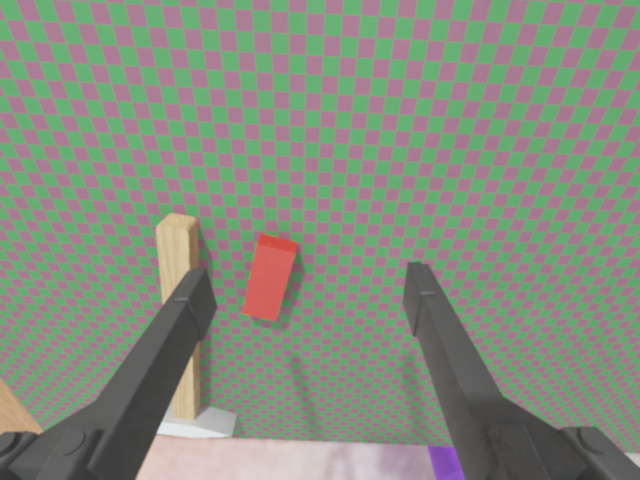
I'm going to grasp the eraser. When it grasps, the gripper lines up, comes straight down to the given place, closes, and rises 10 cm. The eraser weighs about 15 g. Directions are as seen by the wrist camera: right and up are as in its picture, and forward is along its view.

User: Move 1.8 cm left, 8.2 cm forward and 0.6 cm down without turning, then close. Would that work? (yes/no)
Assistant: yes

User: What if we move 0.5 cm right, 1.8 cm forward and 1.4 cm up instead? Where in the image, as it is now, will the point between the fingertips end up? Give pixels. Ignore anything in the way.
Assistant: [320, 250]

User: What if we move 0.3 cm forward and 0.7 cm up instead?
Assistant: [307, 268]

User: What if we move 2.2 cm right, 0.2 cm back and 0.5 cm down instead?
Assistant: [361, 298]

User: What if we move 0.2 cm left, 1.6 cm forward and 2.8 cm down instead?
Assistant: [303, 341]
